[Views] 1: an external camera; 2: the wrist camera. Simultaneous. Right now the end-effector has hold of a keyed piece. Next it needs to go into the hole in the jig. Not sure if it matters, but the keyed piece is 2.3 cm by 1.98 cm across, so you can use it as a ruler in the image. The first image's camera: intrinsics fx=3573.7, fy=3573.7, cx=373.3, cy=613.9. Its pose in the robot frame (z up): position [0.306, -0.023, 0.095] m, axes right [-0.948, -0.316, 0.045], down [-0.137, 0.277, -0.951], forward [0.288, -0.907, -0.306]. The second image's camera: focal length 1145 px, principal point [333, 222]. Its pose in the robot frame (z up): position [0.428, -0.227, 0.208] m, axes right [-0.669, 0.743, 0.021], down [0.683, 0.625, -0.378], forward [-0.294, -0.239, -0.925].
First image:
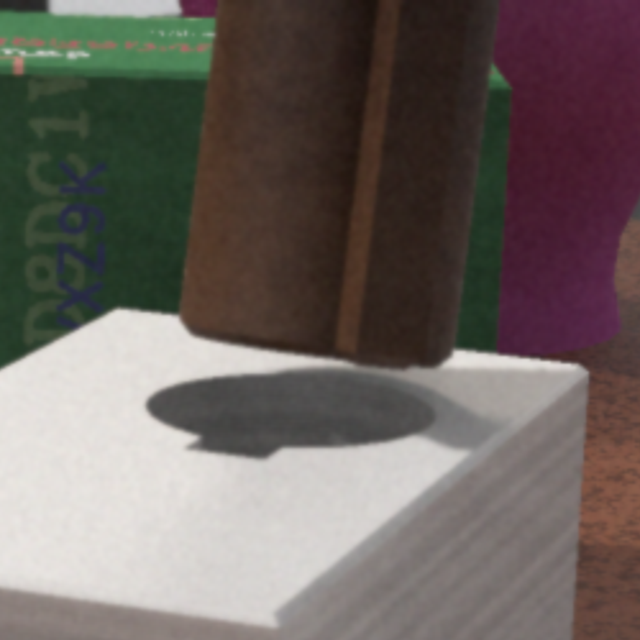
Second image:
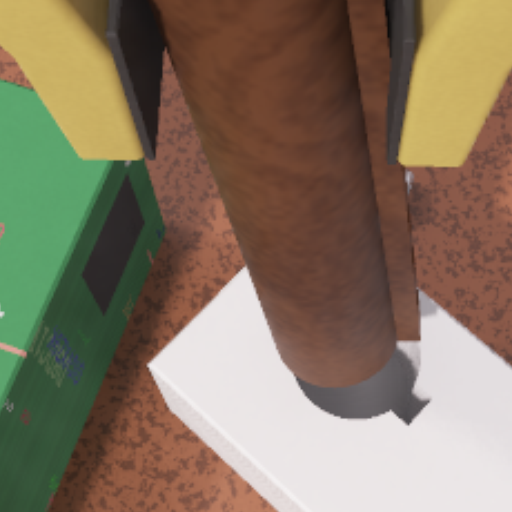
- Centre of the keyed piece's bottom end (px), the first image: [314, 350]
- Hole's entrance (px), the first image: [290, 409]
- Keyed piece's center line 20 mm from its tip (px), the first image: [350, 70]
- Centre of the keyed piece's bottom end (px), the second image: [337, 331]
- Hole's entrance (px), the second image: [356, 355]
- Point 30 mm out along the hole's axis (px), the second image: [364, 295]
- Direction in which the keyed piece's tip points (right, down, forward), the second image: [0.11, 0.51, 0.85]
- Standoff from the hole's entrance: 3.4 mm
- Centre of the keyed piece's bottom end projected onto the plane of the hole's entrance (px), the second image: [336, 337]
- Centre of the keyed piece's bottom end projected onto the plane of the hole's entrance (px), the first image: [312, 396]
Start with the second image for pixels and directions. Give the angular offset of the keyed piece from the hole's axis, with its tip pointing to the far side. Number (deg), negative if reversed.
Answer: -8
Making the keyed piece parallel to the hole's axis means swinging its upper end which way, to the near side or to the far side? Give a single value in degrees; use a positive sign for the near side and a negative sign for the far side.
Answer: 8
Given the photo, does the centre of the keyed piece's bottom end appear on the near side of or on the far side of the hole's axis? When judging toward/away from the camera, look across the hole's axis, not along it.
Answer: Far side
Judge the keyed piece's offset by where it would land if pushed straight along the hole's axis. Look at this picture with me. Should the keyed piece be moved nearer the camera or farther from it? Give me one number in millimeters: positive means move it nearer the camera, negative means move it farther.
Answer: +2.6 mm
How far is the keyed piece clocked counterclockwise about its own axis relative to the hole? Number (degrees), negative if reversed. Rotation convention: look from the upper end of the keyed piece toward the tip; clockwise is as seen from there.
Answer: 41
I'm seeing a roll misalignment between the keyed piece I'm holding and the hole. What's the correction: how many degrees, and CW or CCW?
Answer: 41° CW
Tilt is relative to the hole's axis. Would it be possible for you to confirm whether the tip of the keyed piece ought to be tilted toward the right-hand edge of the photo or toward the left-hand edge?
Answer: It ought to be tilted toward the left-hand edge.
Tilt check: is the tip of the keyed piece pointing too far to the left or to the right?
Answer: right
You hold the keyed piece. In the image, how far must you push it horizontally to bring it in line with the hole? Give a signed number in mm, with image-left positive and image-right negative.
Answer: -3.3 mm
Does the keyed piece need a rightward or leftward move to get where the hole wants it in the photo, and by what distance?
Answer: Rightward, 3.3 mm
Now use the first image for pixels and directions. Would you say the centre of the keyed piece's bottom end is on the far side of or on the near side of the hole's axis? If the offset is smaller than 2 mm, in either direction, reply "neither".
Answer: Far side
